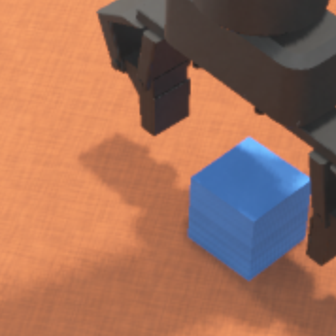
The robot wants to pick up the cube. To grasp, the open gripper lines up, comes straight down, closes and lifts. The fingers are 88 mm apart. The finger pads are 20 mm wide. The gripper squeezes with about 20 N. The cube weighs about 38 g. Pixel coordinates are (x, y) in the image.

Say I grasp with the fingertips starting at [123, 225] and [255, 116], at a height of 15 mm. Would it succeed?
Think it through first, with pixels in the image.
Way in: clear.
Between the pads: nothing. They close 5 mm to the side of it.
Answer: No.
